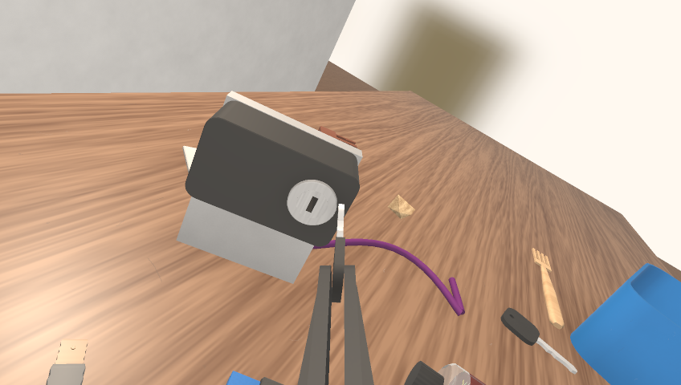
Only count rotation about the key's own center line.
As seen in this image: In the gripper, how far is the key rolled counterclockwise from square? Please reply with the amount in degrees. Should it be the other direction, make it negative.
-5
